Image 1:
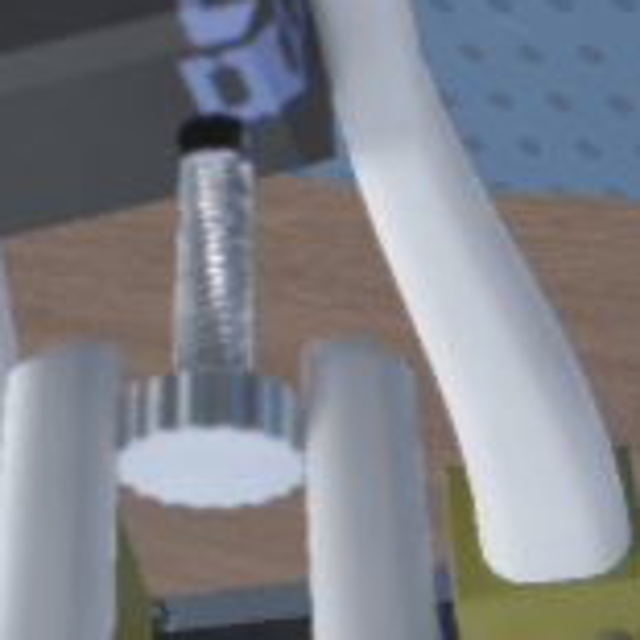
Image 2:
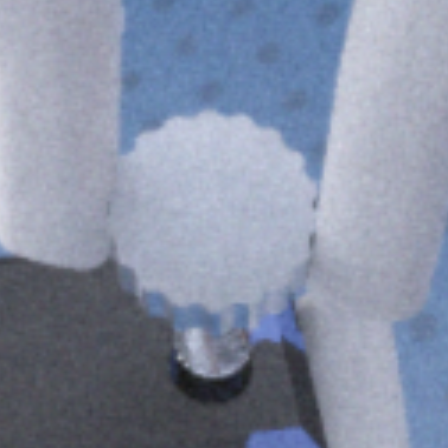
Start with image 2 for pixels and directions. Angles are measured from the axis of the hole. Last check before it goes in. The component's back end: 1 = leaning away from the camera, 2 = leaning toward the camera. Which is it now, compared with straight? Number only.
2
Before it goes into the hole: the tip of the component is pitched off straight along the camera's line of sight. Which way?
Away from the lens
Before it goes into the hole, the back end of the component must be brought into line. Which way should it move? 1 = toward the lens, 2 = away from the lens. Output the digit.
2
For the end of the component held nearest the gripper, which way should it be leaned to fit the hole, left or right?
right
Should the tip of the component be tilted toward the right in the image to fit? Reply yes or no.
no
